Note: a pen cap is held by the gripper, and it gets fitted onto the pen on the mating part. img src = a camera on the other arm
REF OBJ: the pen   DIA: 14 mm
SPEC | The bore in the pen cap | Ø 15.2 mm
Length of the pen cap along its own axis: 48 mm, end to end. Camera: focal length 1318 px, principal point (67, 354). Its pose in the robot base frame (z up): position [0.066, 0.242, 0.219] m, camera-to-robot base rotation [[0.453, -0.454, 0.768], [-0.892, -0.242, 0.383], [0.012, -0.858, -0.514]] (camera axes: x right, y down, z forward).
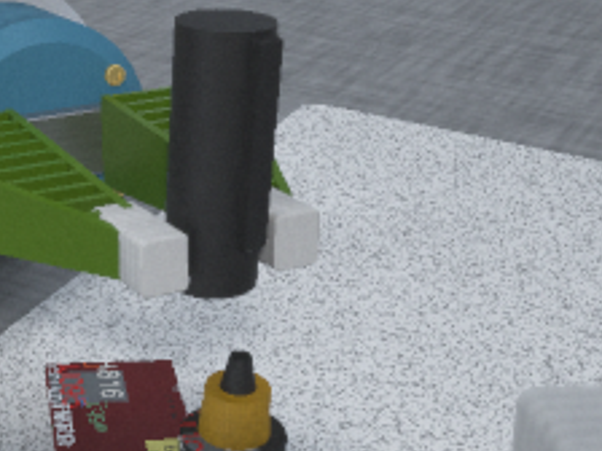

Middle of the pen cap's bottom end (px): (209, 280)
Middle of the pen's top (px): (240, 355)
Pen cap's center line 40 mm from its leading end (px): (223, 67)
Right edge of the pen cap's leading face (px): (257, 283)
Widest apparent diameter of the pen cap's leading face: 94 px
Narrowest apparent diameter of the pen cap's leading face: 38 px
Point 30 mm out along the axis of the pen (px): (254, 209)
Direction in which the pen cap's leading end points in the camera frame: [-0.01, 0.89, 0.46]
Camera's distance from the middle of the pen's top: 25.0 cm
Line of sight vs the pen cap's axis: 66°
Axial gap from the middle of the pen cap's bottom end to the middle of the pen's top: 13 mm
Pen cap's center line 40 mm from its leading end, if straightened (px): (225, 71)
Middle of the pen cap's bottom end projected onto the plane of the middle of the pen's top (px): (204, 342)
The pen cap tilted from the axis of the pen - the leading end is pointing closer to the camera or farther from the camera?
Closer
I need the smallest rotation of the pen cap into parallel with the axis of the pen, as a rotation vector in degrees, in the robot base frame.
[2, -3, 0]
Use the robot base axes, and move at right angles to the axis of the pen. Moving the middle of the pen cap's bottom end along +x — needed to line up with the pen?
No
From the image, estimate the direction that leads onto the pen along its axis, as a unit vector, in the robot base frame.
[0.00, 0.00, -1.00]
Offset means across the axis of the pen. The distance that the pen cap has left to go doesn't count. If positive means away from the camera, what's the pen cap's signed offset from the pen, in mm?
+4 mm
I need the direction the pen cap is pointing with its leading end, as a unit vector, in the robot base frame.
[-0.06, -0.03, -1.00]
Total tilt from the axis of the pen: 4°
